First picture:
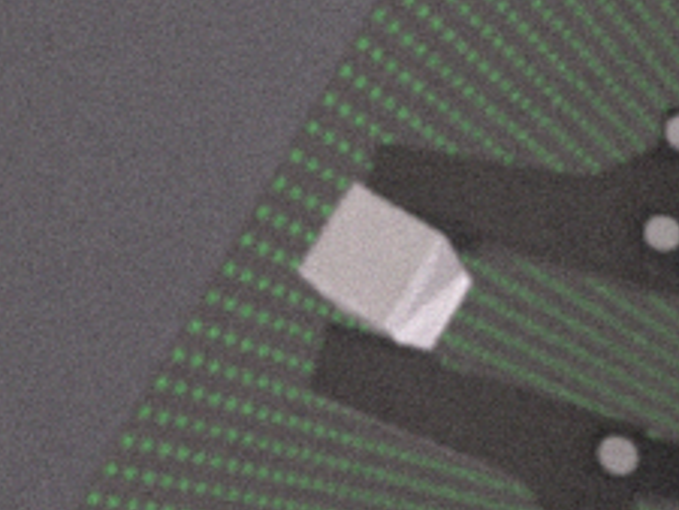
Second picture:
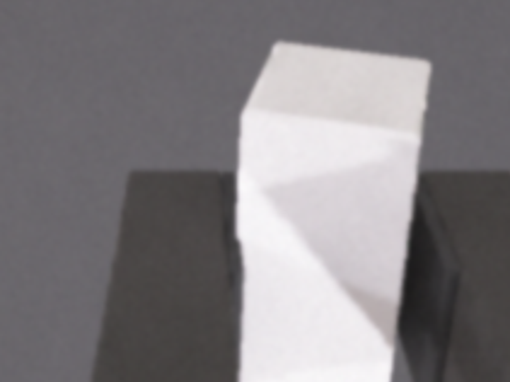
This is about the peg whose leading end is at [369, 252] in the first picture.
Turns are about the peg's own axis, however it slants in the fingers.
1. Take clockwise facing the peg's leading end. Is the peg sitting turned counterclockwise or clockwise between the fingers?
Clockwise
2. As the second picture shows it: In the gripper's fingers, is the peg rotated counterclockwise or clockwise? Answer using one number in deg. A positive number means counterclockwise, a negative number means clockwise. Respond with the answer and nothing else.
-17
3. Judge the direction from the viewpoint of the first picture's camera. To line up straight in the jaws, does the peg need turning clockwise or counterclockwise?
Counterclockwise
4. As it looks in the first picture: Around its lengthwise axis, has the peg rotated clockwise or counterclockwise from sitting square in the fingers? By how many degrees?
17 degrees clockwise
